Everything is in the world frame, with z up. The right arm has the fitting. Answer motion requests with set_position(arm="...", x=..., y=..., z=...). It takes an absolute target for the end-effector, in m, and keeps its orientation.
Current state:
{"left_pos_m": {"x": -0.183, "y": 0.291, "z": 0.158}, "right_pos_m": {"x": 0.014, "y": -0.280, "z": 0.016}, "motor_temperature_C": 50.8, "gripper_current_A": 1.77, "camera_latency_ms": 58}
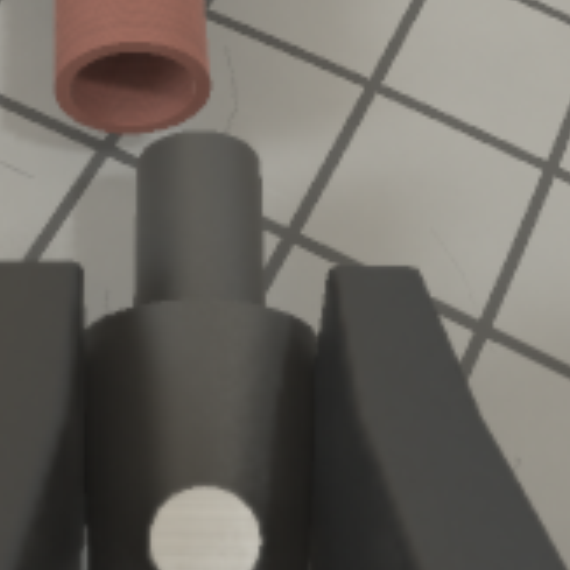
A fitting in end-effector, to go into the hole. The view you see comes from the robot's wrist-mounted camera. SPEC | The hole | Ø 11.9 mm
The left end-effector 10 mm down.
set_position(arm="left", x=-0.183, y=0.291, z=0.148)
